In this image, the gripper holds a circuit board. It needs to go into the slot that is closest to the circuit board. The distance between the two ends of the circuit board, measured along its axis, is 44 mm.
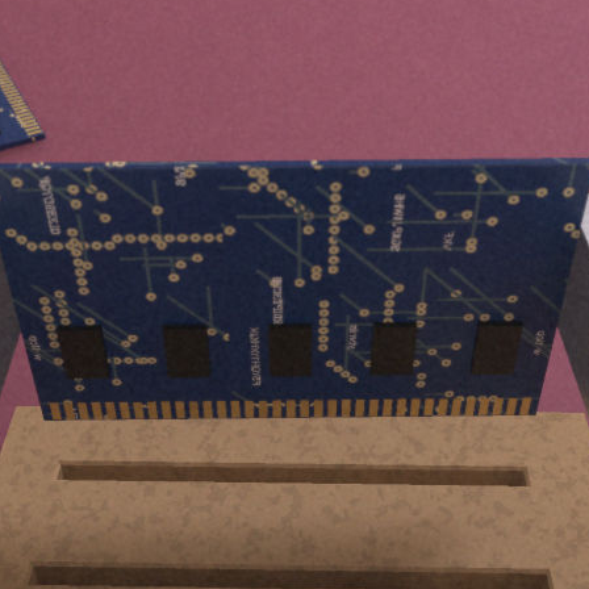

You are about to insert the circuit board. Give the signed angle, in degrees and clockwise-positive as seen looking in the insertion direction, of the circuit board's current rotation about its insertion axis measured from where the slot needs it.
-2°

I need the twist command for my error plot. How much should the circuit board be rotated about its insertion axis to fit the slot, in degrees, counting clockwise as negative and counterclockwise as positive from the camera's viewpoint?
-2°

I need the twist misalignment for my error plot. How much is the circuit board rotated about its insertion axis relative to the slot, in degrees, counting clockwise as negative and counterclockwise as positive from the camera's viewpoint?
2°
